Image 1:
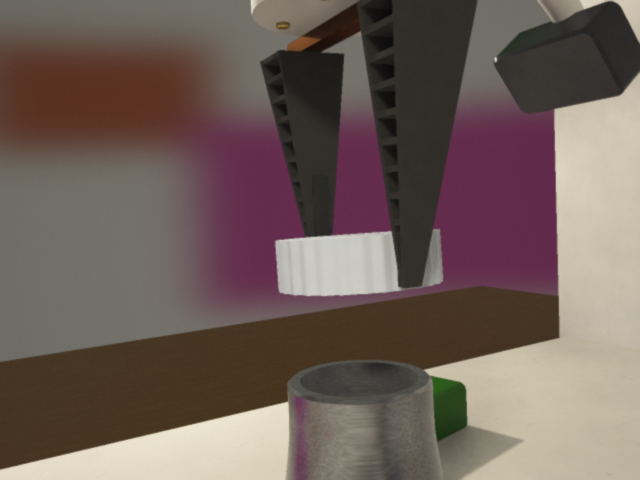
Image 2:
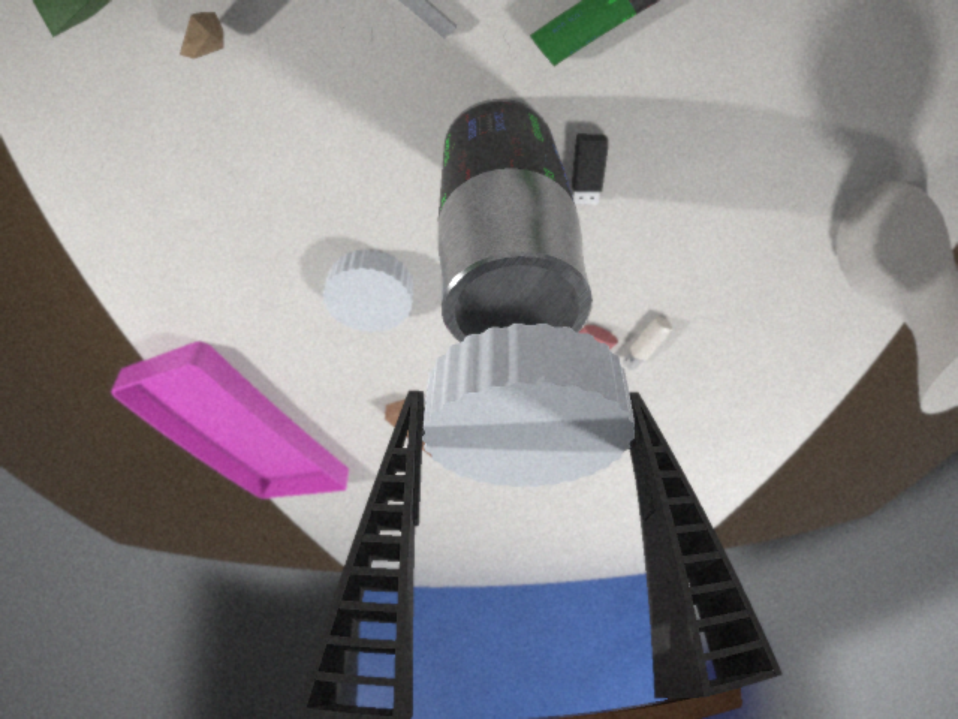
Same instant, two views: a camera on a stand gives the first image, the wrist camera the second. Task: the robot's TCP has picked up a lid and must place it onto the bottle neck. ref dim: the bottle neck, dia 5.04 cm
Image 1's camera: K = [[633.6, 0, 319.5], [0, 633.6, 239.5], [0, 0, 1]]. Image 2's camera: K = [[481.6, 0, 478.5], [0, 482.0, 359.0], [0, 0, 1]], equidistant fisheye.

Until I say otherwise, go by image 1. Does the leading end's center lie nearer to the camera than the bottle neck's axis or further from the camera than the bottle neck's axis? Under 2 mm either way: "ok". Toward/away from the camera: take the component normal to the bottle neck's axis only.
ok
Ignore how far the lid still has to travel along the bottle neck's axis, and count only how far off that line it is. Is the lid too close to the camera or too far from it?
Too far
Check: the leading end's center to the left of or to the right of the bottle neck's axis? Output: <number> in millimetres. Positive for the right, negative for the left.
1.9
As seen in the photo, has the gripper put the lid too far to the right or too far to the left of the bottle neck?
It has put it too far to the right.
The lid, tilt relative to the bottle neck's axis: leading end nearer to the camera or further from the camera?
Nearer
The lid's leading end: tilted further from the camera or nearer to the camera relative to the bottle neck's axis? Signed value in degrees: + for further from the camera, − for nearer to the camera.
-2.7
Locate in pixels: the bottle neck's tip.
(359, 378)
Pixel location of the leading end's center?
(360, 285)
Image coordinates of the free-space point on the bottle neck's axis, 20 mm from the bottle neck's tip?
(356, 321)
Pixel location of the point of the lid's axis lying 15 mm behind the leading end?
(357, 241)
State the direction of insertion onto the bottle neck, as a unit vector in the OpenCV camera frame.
[0.05, 1.00, 0.07]
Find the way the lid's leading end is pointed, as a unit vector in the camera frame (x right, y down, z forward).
[0.07, 1.00, 0.02]
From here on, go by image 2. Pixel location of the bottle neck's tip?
(517, 312)
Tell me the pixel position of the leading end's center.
(527, 390)
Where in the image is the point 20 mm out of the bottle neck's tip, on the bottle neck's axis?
(522, 360)
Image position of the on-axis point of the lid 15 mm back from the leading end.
(528, 436)
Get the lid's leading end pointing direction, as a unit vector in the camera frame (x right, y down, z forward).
[0.03, -0.78, 0.62]
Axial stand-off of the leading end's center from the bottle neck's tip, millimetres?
32.5 mm
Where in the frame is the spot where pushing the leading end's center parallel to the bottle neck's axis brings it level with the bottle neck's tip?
(518, 308)
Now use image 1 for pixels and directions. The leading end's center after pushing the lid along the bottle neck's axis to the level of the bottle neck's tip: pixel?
(364, 377)
